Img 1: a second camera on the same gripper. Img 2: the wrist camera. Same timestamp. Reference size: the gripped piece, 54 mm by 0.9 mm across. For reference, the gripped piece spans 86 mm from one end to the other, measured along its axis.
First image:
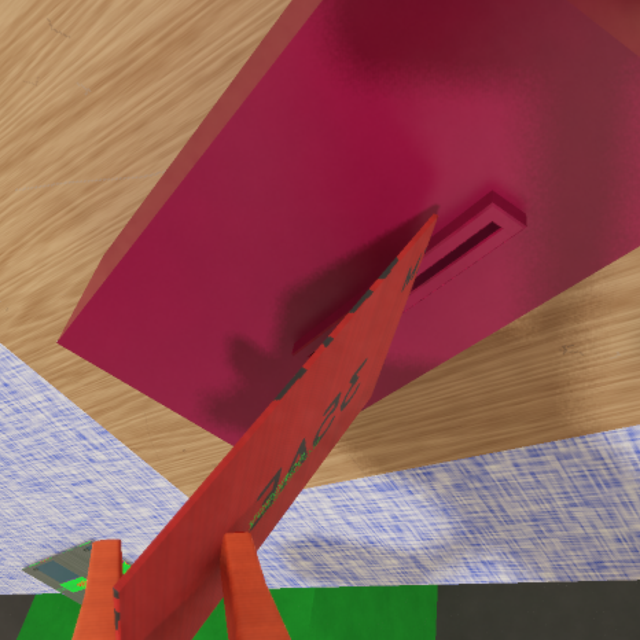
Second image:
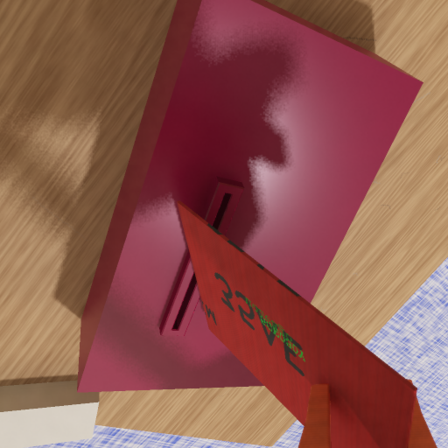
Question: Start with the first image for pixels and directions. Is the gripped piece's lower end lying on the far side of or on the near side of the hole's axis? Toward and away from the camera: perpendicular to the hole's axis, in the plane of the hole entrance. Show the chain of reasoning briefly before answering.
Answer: The first image: tip at (399,315), hole at (392,301)
The second image: tip at (195,271), hole at (200,266)
Let g be the gap along the axis, d the offset away from the first image's camera, and s the offset to the right in the first image
s ≈ 1.6 mm
In the first image it looks 2.9 mm out along the axis: 0.71 g + 0.71 d - 0.01 s = 2.9
In the second image it looks 1.2 mm out along the axis: 0.62 g - 0.77 d + 0.12 s = 1.2
Solving: g = 3.0 mm, d = 1.1 mm
So: far side
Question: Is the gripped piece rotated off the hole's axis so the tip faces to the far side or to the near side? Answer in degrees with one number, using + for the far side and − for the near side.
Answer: +5
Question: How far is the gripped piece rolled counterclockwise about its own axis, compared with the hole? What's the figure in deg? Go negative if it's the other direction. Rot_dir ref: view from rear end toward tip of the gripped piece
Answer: +28
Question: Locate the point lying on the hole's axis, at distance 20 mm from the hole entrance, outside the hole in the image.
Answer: (384,375)
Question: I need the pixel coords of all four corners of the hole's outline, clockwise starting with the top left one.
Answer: (310,356), (490,224), (499,229), (317,360)
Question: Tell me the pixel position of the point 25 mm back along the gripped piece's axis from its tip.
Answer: (339,392)
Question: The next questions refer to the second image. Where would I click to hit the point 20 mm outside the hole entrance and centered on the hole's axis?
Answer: (210,307)
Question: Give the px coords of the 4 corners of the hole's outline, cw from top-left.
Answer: (225,194), (231,195), (178,329), (172,328)
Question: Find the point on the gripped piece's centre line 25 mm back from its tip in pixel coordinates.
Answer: (241,313)
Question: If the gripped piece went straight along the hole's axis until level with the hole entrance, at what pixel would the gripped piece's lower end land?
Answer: (194,265)
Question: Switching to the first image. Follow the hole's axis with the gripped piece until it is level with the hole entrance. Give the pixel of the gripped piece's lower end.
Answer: (400,305)
